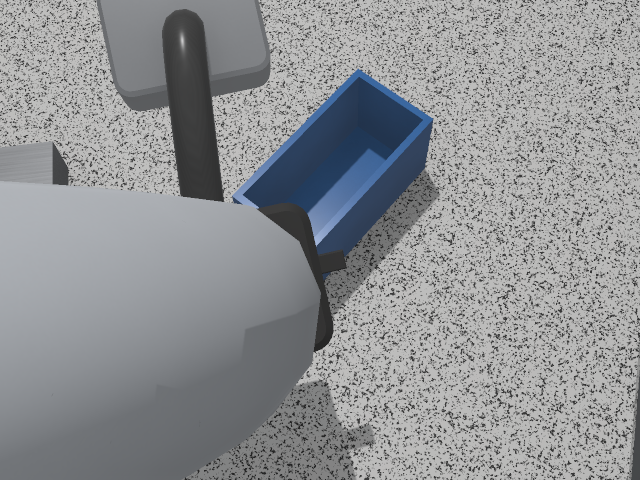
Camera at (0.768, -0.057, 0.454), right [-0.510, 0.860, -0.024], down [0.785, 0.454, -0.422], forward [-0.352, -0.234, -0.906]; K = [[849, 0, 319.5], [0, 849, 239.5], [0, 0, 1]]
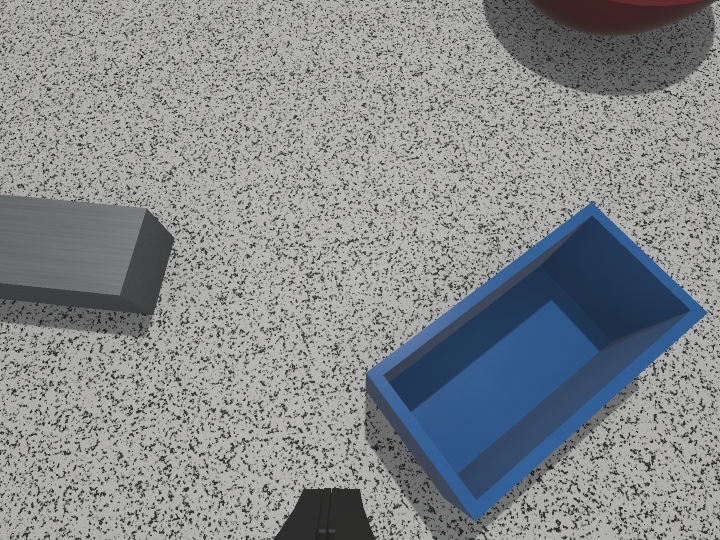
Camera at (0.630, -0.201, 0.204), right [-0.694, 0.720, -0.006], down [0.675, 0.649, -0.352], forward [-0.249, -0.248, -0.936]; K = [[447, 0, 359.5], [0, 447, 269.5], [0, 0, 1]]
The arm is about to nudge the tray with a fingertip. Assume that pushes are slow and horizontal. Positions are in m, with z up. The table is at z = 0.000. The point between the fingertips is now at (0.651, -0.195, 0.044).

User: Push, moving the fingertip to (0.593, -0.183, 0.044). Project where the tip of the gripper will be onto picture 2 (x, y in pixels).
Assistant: (473, 393)

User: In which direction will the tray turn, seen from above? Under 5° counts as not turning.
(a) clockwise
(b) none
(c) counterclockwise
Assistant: b

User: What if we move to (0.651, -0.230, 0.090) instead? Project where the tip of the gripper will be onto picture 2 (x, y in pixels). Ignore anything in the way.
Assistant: (217, 415)

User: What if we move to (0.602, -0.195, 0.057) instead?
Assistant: (438, 384)

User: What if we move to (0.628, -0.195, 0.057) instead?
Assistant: (382, 447)

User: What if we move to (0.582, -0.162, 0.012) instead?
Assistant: (513, 418)

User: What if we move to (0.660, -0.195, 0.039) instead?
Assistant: (314, 521)

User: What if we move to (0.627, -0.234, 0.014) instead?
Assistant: (309, 373)
